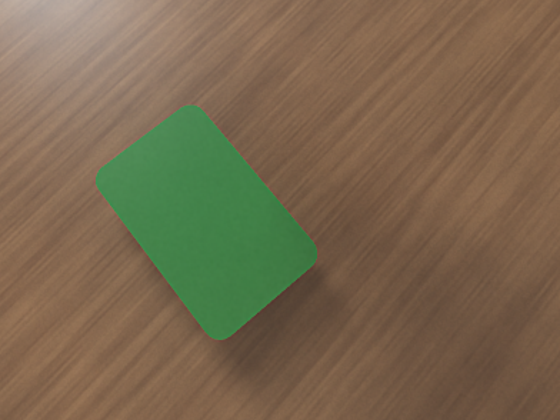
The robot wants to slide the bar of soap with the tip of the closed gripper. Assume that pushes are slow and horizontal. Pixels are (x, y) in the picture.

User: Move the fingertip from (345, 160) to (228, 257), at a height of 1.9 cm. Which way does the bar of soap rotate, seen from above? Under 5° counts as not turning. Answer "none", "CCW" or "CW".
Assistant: CW
